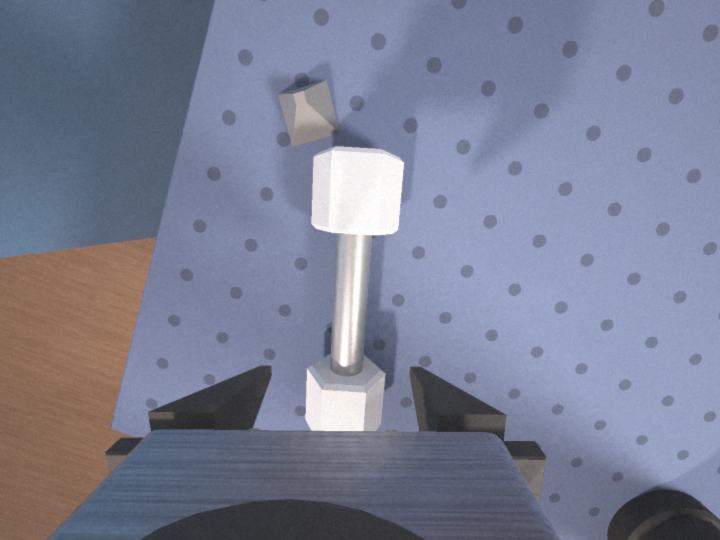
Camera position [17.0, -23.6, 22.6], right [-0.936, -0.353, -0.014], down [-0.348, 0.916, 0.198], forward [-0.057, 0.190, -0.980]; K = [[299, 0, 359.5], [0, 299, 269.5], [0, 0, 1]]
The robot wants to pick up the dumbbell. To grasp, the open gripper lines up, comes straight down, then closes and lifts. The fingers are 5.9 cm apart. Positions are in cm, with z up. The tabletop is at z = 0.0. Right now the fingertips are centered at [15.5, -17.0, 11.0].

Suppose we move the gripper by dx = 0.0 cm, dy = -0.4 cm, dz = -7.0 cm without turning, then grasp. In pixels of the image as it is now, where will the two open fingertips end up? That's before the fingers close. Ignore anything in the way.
[306, 308] and [396, 308]

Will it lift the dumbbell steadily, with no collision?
No

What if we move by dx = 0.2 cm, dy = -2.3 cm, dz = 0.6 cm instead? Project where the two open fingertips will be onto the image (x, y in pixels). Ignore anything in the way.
[279, 326] and [430, 327]

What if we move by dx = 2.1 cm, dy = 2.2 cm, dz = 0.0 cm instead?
[211, 396] and [346, 397]
